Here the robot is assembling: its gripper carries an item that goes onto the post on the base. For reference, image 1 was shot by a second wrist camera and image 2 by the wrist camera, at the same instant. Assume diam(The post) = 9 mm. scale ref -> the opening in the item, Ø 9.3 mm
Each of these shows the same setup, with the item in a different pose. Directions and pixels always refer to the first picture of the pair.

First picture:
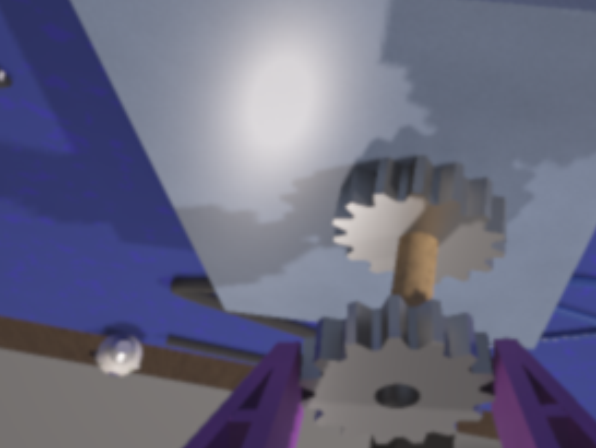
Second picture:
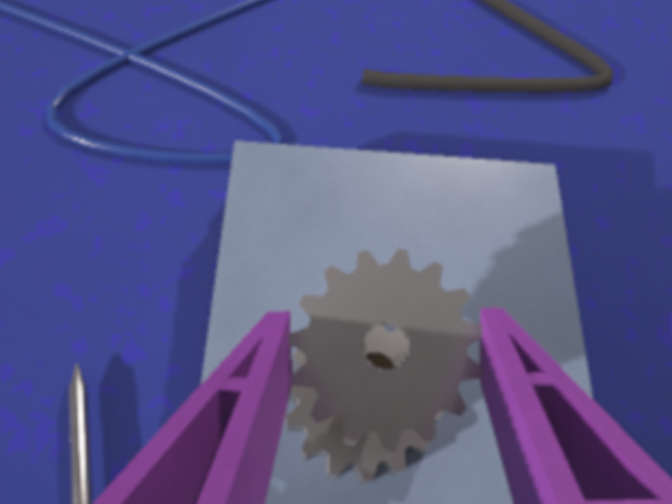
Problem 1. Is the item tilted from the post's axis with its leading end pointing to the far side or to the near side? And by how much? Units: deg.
14° to the far side
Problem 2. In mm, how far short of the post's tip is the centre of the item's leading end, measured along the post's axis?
5 mm

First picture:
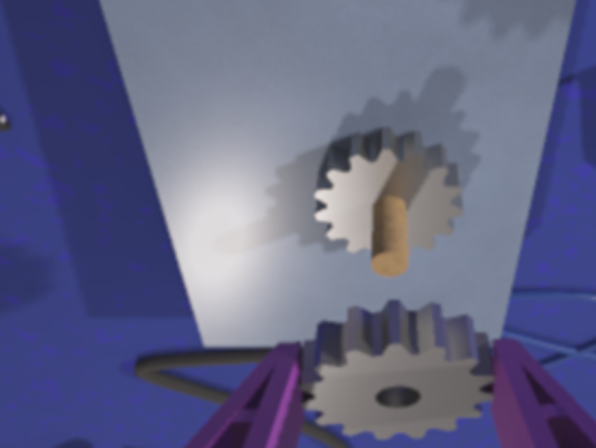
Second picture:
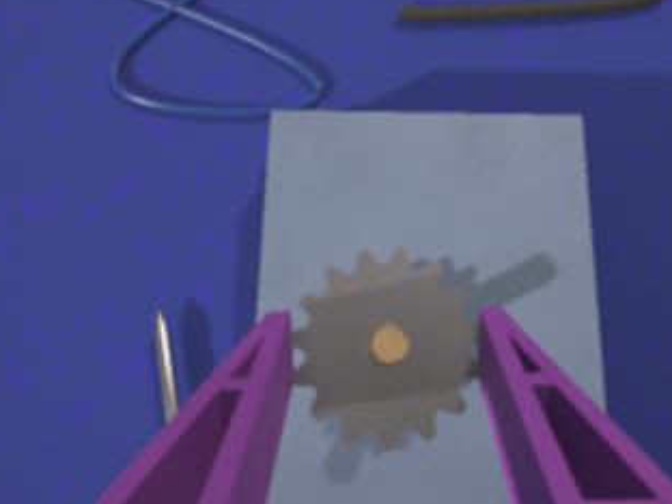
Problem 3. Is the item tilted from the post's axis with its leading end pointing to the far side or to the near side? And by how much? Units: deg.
4° to the near side
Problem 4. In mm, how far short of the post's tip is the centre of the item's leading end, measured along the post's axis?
27 mm

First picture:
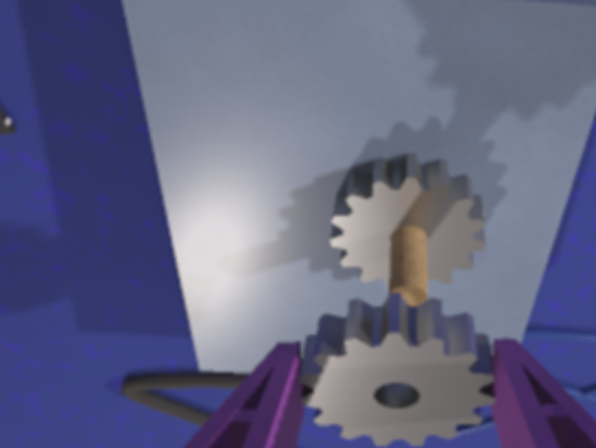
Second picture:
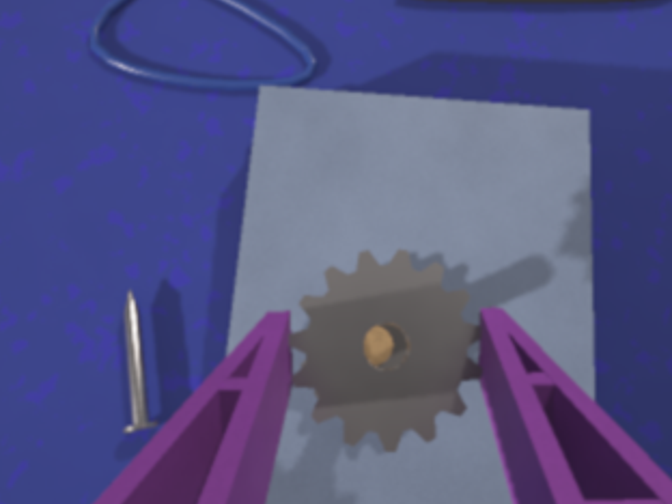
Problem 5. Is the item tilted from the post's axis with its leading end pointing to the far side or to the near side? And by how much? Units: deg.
0°
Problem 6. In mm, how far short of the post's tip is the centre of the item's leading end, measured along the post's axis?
16 mm

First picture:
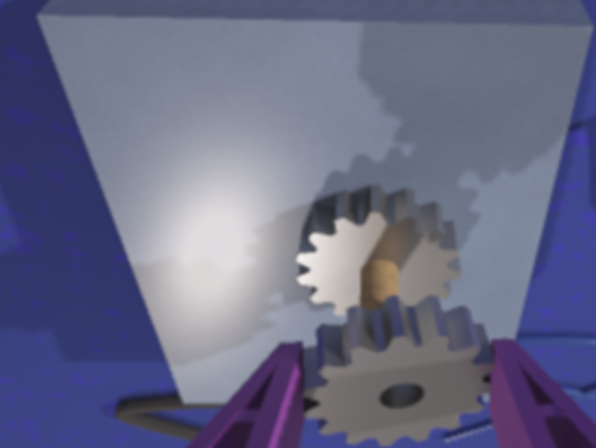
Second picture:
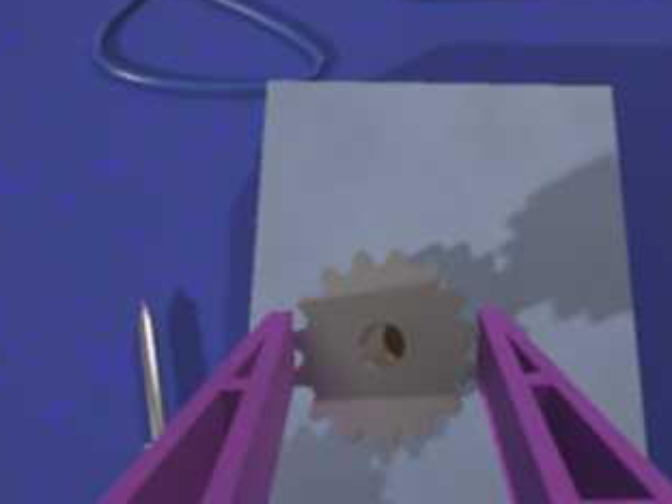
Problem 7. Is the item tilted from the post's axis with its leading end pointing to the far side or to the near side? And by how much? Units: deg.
0°
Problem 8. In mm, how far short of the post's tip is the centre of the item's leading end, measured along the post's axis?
5 mm
